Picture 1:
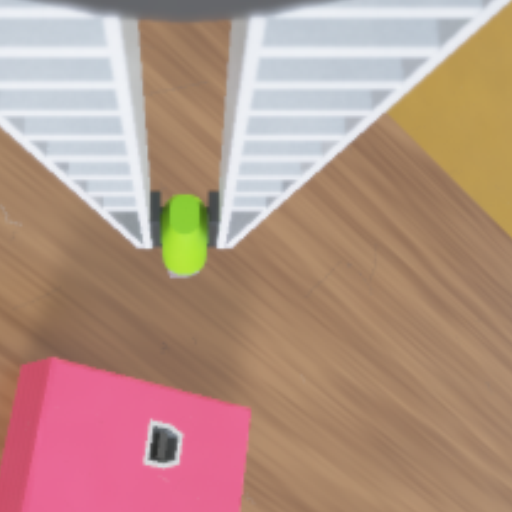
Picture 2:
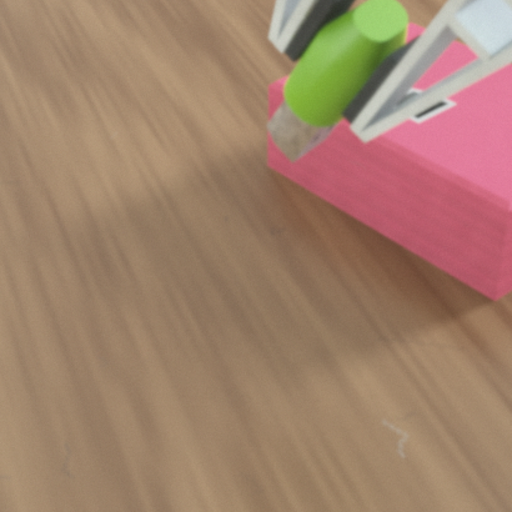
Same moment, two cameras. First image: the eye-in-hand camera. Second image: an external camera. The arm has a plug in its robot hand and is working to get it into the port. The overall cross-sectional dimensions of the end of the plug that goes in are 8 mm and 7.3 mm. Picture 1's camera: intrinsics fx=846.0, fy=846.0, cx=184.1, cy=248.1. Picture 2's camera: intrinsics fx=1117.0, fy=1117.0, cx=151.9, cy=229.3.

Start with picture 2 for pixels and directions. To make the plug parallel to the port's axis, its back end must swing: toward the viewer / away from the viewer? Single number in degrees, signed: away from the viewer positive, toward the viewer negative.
24

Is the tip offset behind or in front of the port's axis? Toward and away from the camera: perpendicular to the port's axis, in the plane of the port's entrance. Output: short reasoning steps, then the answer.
Picture 2: tip at (292, 135), port at (417, 103)
Picture 1: tip at (184, 262), port at (164, 445)
Let g be the gap along the axis, d the offset away from picture 2's camera, and s the offset to the right in picture 2
s ≈ -20.7 mm
In picture 2 it looks -6.2 mm out along the axis: 0.88 g + 0.48 d + 0.03 s = -6.2
In picture 1 it looks -43.0 mm across the axis (down is positive): 0.86 d + 0.5 s = -43.0
Solving: g = 14.4 mm, d = -38.0 mm
=> In front

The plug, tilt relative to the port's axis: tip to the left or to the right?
Left
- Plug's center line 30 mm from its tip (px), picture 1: (184, 215)
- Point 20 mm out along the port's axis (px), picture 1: (209, 443)
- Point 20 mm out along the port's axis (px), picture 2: (427, 5)
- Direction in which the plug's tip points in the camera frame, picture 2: [-0.28, 0.44, 0.85]
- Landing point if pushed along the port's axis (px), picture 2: (291, 210)
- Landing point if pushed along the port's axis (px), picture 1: (154, 273)

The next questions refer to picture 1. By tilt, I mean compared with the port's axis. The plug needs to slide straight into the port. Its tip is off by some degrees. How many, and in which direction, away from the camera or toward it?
31 degrees, away from the camera.

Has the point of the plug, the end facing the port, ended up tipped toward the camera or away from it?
Away from it
